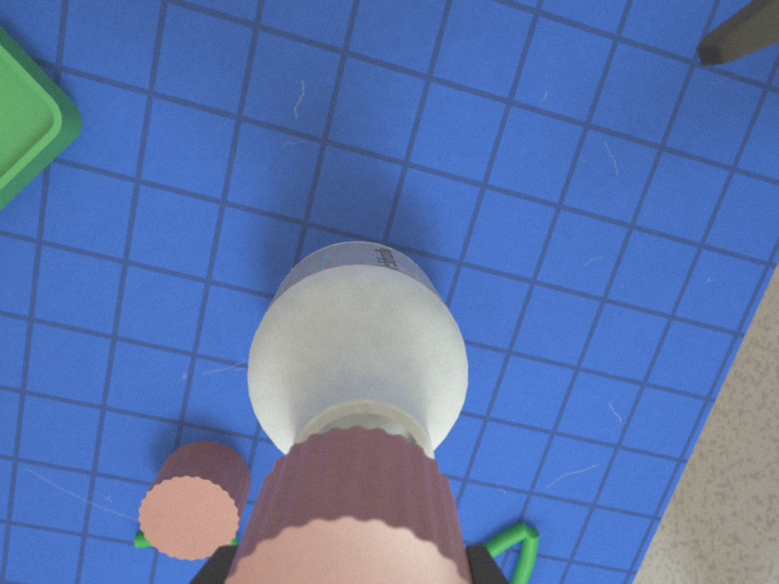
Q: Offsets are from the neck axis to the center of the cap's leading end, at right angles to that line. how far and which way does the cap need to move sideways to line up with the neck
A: 1.5 mm right
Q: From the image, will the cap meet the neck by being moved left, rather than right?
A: No
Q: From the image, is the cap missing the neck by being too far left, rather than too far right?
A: Yes
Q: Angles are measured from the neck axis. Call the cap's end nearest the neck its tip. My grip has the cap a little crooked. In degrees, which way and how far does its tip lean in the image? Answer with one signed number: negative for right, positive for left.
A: -4°
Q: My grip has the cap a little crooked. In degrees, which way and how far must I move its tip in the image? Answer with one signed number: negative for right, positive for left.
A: 4°
